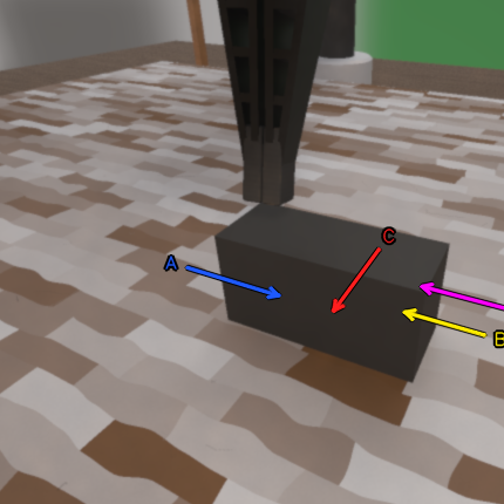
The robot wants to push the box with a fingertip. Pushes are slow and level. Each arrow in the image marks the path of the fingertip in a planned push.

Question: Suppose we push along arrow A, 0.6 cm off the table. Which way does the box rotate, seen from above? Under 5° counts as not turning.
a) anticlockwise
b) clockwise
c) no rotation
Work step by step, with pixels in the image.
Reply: The push goes from [187, 267] to [278, 295].
In the image, it goes mostly right.
The center of mass is at [330, 284]. Projected to the push's height, it's at [330, 311].
The push's line passes through the center of mass.
Pushing right, through the center of mass, slides it with almost no turn.
Answer: c
